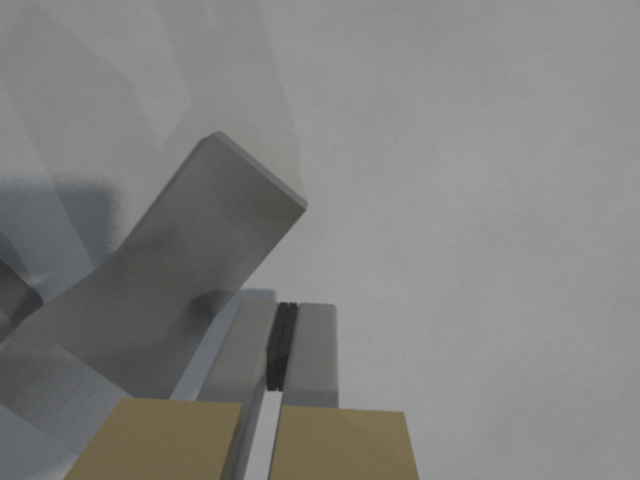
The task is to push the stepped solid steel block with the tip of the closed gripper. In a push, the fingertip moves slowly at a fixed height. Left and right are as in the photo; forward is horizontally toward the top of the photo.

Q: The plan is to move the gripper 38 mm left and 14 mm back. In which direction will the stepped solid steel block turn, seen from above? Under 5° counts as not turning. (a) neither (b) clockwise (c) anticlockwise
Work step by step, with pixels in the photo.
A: The push goes from (288, 319) to (159, 359).
In the photo, it goes mostly left.
The center of mass is at (154, 302). Projected to the push's height, it's at (140, 317).
The push's line passes below the center of mass.
Pushing left, below the center of mass, turns it clockwise.
Answer: b
